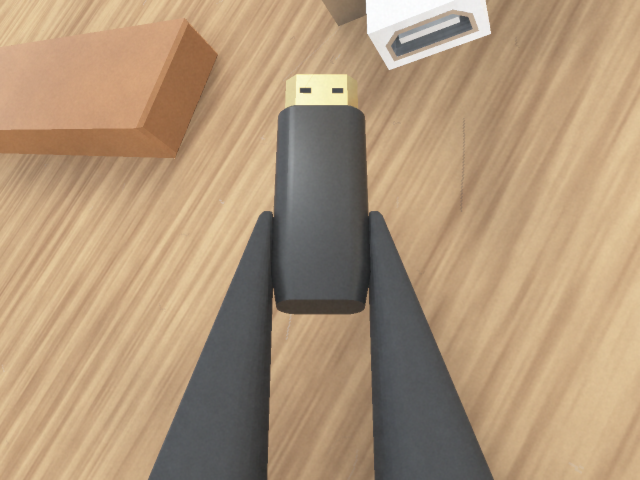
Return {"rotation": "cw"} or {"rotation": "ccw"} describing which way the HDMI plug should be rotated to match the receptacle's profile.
{"rotation": "ccw"}
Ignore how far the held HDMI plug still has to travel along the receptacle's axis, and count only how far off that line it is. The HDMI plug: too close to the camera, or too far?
Too far
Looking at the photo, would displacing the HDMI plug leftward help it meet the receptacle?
No
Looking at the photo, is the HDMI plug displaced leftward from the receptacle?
Yes
